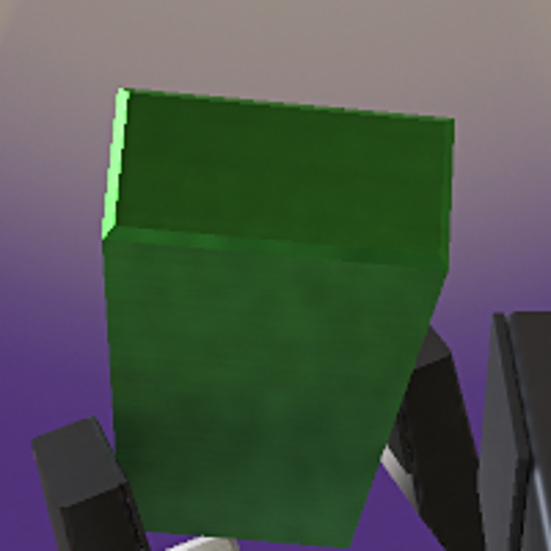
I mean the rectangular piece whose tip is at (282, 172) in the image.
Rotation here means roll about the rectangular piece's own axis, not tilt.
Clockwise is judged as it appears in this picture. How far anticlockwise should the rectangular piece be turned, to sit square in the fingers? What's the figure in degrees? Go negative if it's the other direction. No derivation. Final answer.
27
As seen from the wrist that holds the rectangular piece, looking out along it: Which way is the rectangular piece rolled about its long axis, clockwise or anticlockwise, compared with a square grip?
anticlockwise
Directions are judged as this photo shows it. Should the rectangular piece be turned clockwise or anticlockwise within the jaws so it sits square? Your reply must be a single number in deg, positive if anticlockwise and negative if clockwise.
27
